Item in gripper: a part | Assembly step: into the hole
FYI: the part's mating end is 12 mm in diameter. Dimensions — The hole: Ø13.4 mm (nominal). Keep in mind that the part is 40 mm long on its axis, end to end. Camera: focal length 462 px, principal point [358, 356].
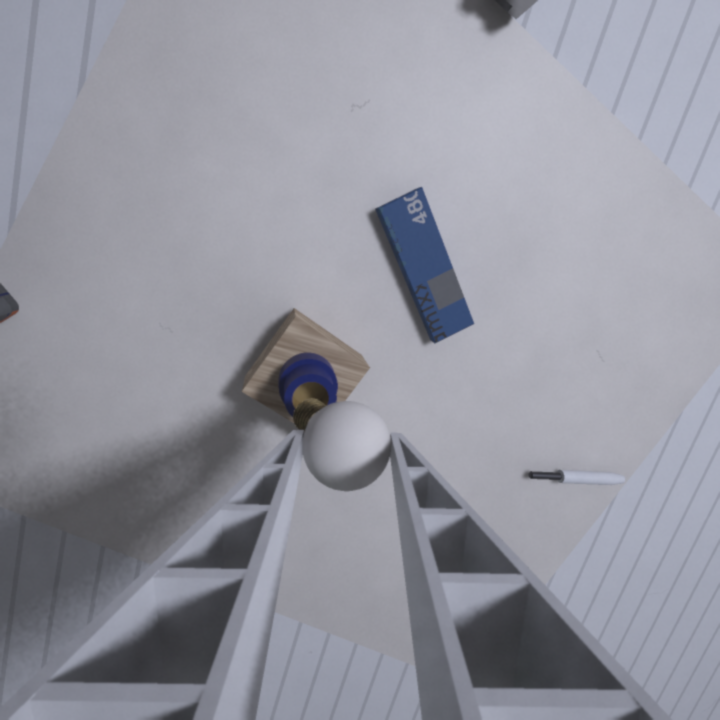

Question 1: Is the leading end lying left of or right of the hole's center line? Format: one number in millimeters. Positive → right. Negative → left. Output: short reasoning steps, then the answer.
Leading end at [308, 414], hole at [310, 399]
Gap along the axis ≈ 14.6 mm
Pushed straight in, it lands at [306, 399]
Its miss has a component of 4.6 px left
Scale that way ≈ 2.74 px/mm
Offset = 4.6 / 2.74 = 1.7 mm
=> -1.7
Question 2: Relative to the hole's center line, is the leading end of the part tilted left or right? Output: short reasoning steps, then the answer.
Leading end at [308, 414]
30 mm back along its center line: [351, 449]
If it were straight, that would be at [315, 456]
The difference has a component of 37.3 px right
At about 3.6 px/mm, that's 37.3 / 3.6 = 10.4 mm
Its back end leans asin(10.4 / 30) = 20° that way, so its leading end points left
=> Left
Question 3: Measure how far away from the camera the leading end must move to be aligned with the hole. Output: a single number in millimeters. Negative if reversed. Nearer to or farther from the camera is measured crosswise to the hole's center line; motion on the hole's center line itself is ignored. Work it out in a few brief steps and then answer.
Leading end at [308, 414], hole at [310, 399]
Gap along the axis ≈ 14.6 mm
Pushed straight in, it lands at [306, 399]
Its miss has a component of 0.8 px closer to the camera
Scale that way ≈ 2.55 px/mm
Offset = 0.8 / 2.55 = 0.3 mm
=> +0.3
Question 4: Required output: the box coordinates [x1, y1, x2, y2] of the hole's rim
[292, 381, 328, 415]
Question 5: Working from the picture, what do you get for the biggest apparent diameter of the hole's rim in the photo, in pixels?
37 px
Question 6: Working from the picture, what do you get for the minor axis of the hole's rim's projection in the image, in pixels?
34 px
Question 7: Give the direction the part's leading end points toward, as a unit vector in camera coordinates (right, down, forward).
[-0.50, -0.22, 0.84]
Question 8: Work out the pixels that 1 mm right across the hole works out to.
2.7
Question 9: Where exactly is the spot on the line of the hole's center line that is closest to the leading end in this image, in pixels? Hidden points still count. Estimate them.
[313, 414]
